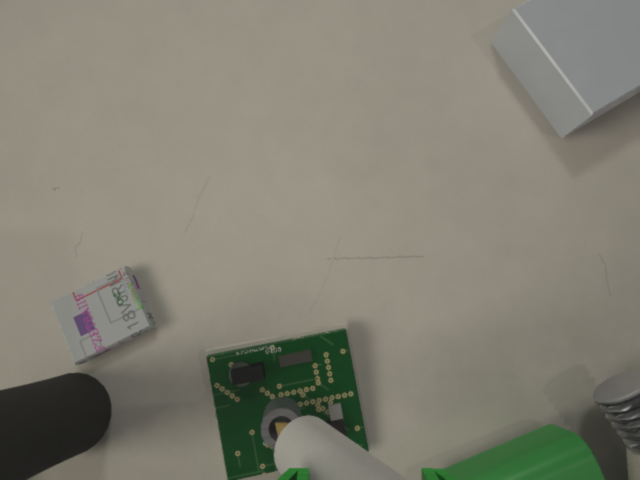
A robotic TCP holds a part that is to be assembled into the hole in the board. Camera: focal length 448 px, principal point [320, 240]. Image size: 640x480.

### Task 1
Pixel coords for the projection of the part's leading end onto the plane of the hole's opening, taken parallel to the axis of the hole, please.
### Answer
[279, 404]
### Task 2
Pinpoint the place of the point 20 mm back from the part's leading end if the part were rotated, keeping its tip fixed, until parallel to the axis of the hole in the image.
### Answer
[272, 458]
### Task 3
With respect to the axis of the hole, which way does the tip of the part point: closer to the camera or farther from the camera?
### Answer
farther
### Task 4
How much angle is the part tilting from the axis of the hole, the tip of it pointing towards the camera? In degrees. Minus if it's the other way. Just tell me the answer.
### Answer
-3
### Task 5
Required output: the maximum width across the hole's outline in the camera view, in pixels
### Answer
26
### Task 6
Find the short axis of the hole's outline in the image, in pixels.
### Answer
25
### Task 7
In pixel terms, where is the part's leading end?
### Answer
[277, 424]
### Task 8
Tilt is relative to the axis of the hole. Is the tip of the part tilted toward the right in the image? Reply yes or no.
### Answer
no
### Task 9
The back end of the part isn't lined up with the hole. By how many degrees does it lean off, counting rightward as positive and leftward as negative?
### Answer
+23°
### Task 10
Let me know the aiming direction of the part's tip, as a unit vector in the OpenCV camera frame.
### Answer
[-0.44, 0.05, 0.90]
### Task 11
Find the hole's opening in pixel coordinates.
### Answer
[281, 429]
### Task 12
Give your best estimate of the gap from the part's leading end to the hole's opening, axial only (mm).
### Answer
16.1
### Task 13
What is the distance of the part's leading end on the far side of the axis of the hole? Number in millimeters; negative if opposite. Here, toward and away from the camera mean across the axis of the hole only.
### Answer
-6.9
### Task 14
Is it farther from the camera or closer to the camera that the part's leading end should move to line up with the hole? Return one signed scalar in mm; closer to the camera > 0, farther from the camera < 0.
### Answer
-6.9
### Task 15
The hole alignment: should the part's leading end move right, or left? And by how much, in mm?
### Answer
1.3 mm right
